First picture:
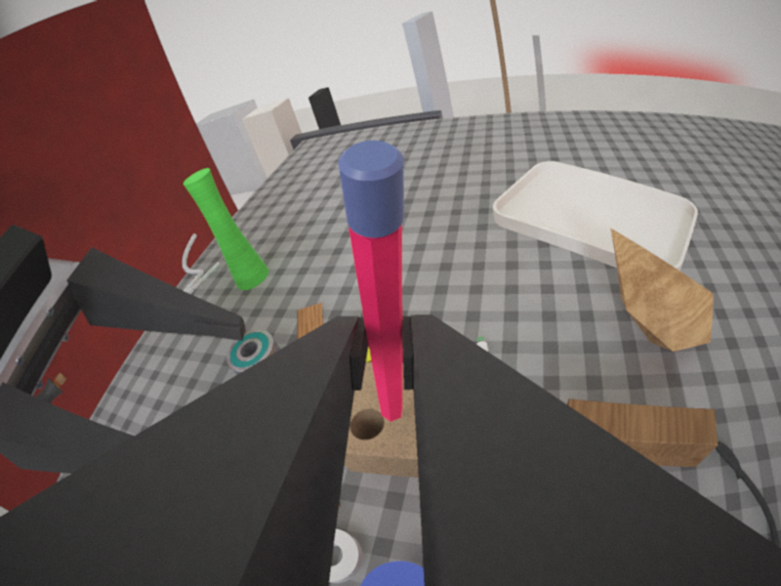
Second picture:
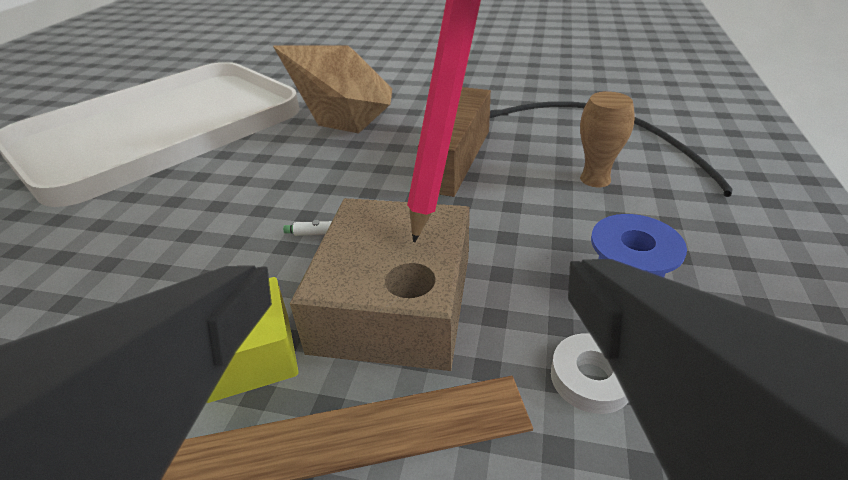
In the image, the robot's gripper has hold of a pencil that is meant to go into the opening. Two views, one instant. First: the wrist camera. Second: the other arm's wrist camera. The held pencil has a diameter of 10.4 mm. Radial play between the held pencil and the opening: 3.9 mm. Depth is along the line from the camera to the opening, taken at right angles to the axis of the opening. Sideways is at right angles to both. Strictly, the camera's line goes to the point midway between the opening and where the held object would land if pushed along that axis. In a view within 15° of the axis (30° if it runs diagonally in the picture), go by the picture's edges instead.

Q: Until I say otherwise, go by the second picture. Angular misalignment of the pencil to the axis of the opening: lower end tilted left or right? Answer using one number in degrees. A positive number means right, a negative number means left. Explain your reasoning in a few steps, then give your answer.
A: Lower end at (414, 241)
50 mm back along its center line: (441, 109)
If it were straight, that would be at (406, 118)
The difference has a component of 36.8 px right
At about 3.1 px/mm, that's 36.8 / 3.1 = 11.9 mm
Its rear end leans asin(11.9 / 50) = 14° that way, so its lower end points left
=> -14
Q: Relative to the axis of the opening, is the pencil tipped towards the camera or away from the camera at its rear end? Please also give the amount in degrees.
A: Away, 11°
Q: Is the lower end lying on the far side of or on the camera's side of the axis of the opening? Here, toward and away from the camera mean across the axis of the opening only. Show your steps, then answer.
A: The second picture: lower end at (414, 241), opening at (410, 280)
The first picture: lower end at (392, 419), opening at (367, 424)
Let g be the gap along the axis, d the offset away from the second picture's camera, and s the offset to the right in the second picture
s ≈ 2.5 mm
In the second picture it looks 14.1 mm out along the axis: 0.73 g + 0.69 d - 0.01 s = 14.1
In the first picture it looks -4.5 mm out along the axis: 0.53 g - 0.39 d - 0.75 s = -4.5
Solving: g = 5.7 mm, d = 14.5 mm
=> Far side
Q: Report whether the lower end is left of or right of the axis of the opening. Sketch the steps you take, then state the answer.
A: Lower end at (414, 241), opening at (410, 280)
Gap along the axis ≈ 5.6 mm
Pushed straight in, it lands at (415, 253)
Its miss has a component of 6.8 px right
Scale that way ≈ 2.71 px/mm
Offset = 6.8 / 2.71 = 2.5 mm
=> Right
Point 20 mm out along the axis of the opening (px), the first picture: (354, 404)
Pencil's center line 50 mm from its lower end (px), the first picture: (389, 383)
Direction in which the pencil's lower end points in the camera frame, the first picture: [0.02, 0.56, 0.83]
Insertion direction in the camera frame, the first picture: [0.23, 0.71, 0.66]
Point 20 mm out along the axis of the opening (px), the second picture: (406, 236)
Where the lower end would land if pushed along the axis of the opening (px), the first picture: (395, 424)
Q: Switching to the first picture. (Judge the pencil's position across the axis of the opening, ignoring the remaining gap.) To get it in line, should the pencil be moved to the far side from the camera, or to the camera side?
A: To the far side from the camera, 8.2 mm.
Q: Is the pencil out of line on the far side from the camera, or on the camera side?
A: On the camera side, 8.2 mm.
